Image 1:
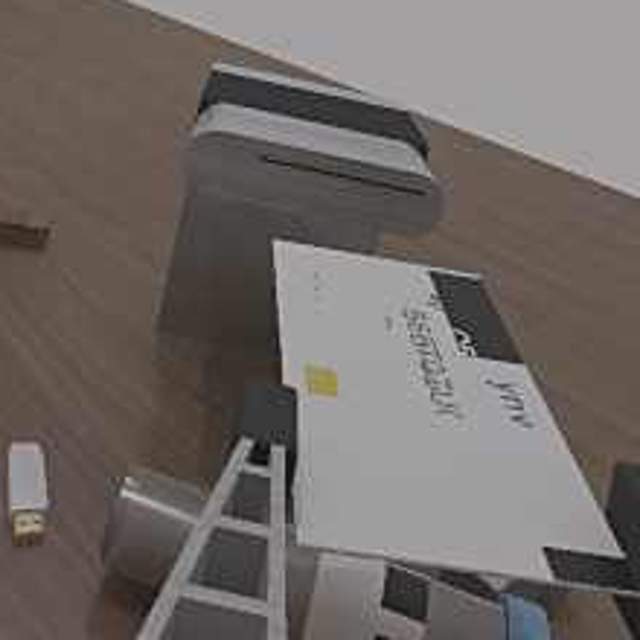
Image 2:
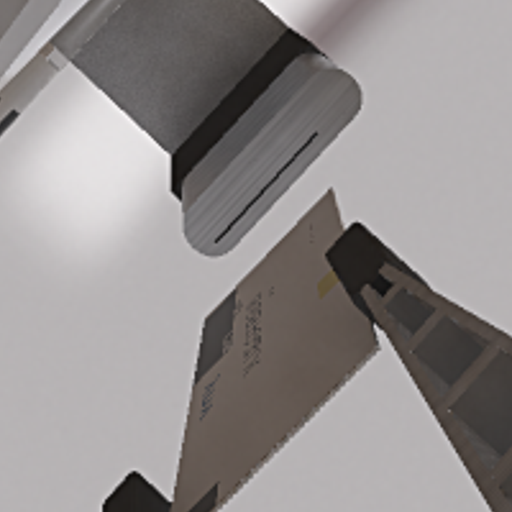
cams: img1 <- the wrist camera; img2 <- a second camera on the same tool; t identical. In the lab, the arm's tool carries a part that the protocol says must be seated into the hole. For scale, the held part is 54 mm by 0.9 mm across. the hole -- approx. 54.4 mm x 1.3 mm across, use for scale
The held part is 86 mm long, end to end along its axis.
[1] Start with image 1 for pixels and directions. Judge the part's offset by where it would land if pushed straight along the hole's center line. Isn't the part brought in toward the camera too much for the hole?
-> No
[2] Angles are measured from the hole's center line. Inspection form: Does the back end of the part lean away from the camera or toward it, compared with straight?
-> The back end leans 8° away from the camera.
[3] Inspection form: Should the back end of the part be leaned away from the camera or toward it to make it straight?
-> The back end should be leaned 8° toward the camera.
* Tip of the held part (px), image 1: (376, 258)
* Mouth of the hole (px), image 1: (341, 175)
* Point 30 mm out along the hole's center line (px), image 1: (349, 210)
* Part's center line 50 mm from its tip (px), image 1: (419, 399)
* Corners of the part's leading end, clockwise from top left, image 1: (278, 239), (473, 274), (472, 277), (277, 243)
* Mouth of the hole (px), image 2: (266, 187)
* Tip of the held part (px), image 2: (268, 254)
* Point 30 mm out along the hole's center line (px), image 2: (278, 219)
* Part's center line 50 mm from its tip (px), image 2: (268, 345)
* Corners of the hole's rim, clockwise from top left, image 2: (314, 133), (316, 135), (218, 241), (216, 239)
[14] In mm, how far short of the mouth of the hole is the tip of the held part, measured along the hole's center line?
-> Hard to tell from this far: probably 41 to 68 mm. A closer look would settle it.
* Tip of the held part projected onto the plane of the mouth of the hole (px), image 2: (249, 192)
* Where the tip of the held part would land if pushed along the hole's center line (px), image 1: (356, 189)
